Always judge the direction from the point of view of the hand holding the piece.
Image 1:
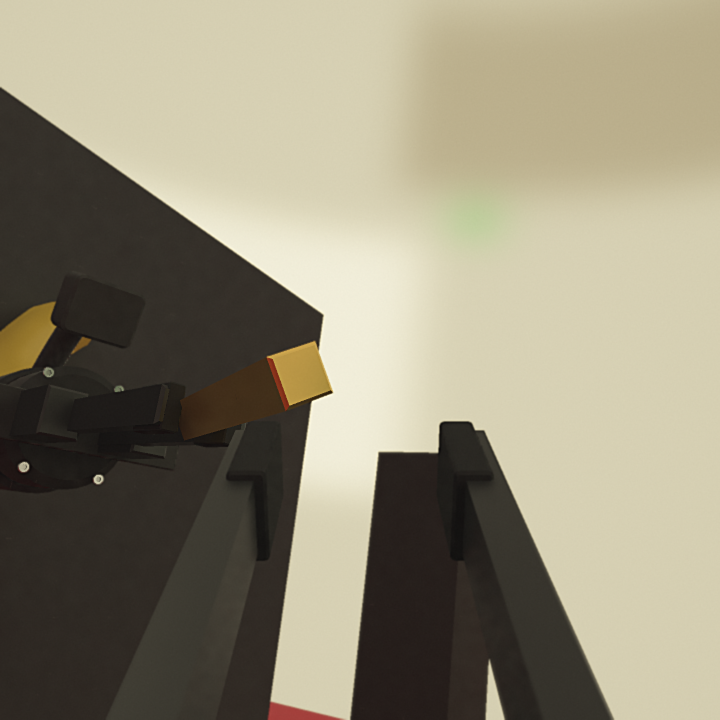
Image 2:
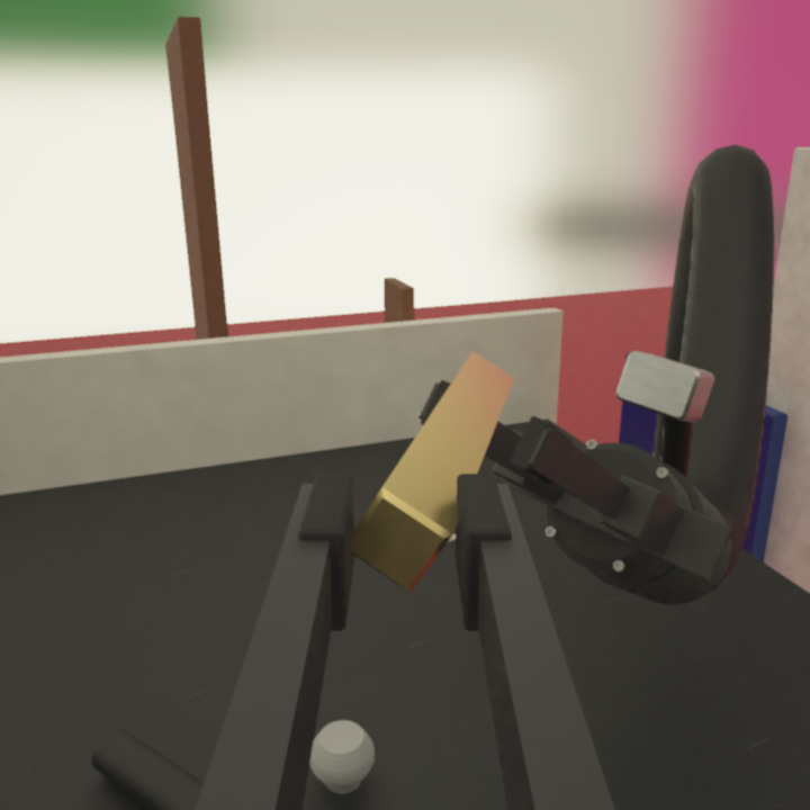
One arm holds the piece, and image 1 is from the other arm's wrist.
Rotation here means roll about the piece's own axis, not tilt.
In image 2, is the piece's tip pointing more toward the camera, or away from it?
away

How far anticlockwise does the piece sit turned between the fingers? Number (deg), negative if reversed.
-31.0

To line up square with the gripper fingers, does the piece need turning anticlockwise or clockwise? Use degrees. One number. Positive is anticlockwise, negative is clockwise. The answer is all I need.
31.0
